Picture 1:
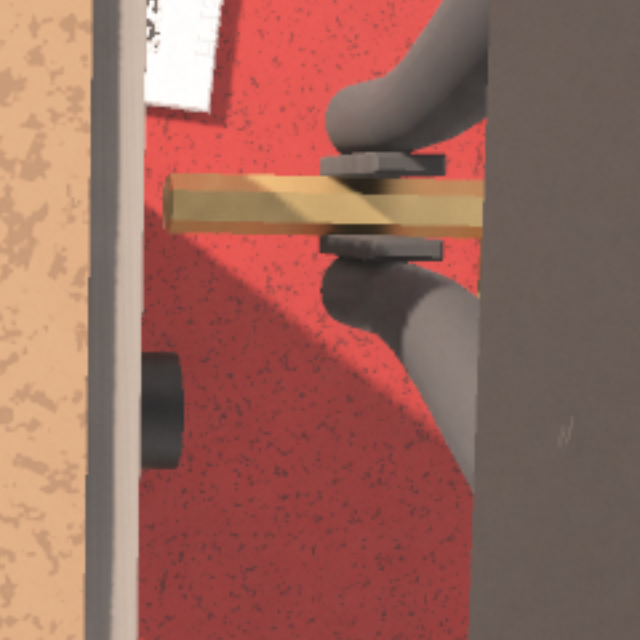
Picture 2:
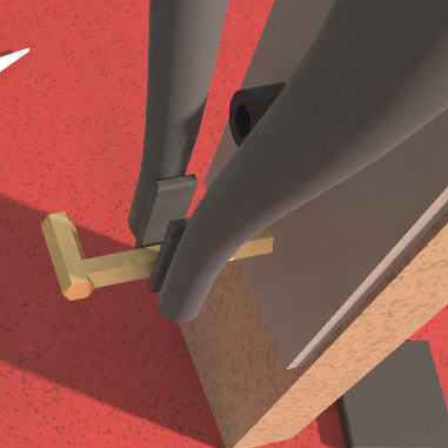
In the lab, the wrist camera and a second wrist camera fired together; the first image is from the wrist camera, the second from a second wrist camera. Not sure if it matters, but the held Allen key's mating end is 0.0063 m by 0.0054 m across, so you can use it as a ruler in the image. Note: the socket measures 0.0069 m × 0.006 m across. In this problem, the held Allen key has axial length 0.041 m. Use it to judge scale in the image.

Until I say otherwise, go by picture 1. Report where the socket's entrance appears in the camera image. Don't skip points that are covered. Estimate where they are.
(174, 410)
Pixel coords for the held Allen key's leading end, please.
(165, 202)
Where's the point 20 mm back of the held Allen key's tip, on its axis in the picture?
(351, 206)
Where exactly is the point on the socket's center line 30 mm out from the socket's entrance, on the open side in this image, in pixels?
(462, 409)
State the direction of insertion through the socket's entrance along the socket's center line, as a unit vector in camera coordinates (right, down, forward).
[-0.98, 0.00, -0.19]
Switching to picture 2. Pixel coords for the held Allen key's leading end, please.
(267, 238)
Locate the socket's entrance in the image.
(242, 121)
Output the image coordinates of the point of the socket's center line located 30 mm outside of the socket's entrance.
(91, 148)
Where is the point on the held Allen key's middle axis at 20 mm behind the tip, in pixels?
(167, 258)
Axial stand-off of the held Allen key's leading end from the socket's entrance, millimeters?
0.2 mm
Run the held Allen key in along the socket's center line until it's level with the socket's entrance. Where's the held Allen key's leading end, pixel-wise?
(268, 238)
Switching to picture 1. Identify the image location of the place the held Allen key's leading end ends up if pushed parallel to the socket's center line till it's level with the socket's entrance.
(164, 202)
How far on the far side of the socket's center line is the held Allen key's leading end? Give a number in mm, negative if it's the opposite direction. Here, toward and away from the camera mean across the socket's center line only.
8.7
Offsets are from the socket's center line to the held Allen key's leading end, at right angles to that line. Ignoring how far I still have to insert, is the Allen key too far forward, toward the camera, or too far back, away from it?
It's too far back.
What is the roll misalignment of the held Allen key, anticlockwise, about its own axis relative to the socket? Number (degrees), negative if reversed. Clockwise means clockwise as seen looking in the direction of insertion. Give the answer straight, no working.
4
